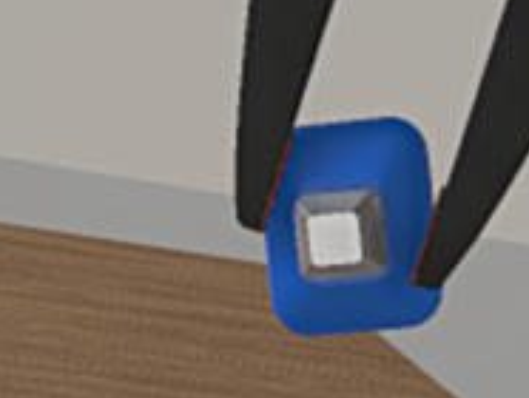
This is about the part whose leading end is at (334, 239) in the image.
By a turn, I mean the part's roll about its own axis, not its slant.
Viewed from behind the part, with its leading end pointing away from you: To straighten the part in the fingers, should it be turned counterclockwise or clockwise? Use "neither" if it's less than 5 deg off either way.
counterclockwise

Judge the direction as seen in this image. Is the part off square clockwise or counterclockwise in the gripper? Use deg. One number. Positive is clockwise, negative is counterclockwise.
-24

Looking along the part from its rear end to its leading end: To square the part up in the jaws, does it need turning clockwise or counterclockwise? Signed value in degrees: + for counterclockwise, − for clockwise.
24

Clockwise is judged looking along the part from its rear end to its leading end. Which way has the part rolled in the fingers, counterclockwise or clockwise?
clockwise
